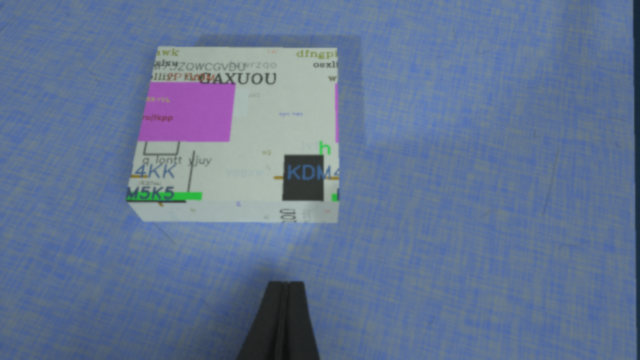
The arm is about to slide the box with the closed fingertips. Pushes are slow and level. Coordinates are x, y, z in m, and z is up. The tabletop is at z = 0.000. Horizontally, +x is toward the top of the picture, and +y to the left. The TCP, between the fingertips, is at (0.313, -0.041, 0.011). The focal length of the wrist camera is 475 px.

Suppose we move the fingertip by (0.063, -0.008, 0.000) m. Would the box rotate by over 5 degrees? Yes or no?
Yes
